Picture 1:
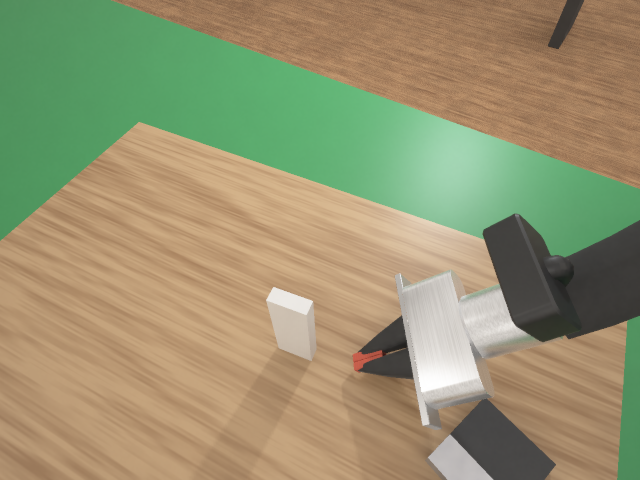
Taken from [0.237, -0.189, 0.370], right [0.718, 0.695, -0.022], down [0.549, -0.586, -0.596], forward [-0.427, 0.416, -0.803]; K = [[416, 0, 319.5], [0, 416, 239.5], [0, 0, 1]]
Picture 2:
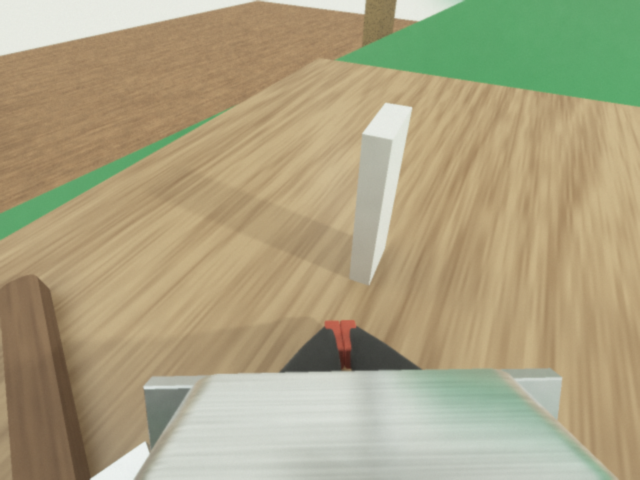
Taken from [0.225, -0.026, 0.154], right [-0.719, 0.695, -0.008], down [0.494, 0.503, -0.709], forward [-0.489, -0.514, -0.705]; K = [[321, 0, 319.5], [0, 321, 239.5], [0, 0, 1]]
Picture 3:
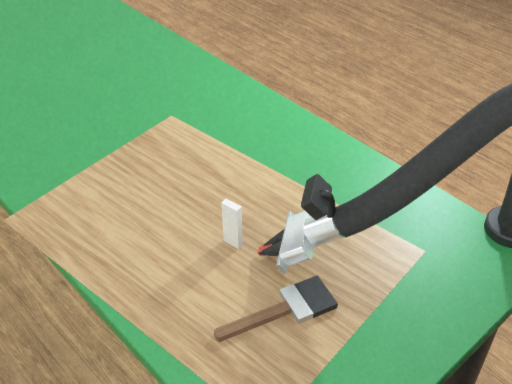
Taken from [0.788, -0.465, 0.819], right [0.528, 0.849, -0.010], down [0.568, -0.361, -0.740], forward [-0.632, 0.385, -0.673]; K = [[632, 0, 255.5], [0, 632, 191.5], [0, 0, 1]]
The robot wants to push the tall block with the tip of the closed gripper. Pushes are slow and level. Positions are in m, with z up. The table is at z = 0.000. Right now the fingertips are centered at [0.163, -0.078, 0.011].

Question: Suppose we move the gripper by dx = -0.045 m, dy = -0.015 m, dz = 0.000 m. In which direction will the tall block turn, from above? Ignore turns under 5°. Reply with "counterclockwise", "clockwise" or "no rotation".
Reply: counterclockwise
